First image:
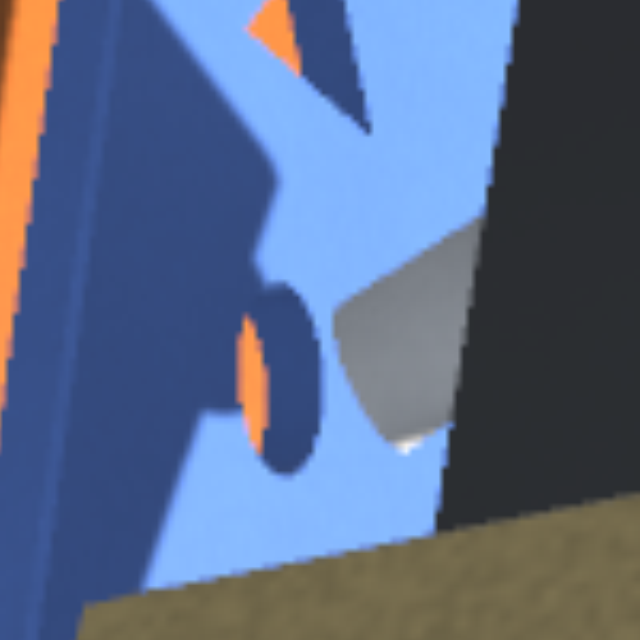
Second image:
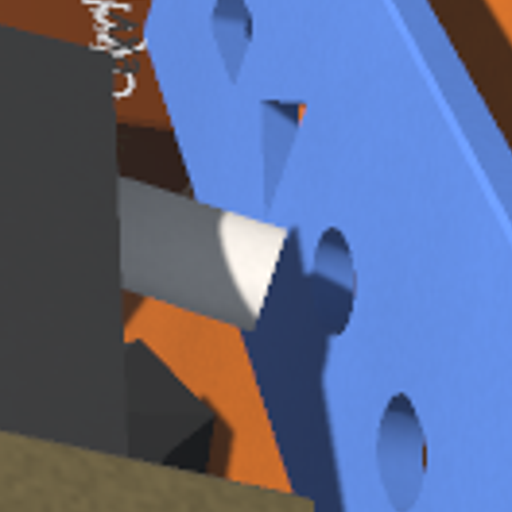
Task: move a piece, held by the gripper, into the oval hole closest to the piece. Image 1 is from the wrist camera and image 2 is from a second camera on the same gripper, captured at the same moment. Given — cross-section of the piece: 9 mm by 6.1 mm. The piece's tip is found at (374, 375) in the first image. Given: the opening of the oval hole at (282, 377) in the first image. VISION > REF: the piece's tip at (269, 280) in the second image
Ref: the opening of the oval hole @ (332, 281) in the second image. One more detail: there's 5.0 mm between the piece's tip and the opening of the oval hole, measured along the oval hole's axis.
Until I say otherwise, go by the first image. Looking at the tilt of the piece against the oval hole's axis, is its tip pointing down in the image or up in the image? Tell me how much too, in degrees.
19° down
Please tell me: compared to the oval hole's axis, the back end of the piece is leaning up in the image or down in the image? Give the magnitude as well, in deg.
19° up
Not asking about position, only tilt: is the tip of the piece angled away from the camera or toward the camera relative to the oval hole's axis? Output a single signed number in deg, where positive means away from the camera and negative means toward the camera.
-11
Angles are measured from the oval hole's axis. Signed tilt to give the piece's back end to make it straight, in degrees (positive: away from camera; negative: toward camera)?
-11°
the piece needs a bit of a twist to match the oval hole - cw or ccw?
ccw
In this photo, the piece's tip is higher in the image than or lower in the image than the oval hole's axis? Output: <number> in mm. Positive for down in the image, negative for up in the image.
+1
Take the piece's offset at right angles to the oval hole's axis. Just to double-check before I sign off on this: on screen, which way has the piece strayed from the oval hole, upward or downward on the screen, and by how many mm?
Downward, 1 mm
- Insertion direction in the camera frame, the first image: [-0.91, 0.21, 0.37]
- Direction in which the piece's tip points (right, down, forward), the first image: [-0.84, 0.52, 0.16]
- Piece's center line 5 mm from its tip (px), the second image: (202, 258)
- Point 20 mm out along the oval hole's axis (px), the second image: (64, 247)
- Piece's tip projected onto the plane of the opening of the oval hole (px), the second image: (336, 288)
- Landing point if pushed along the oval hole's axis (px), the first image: (280, 396)
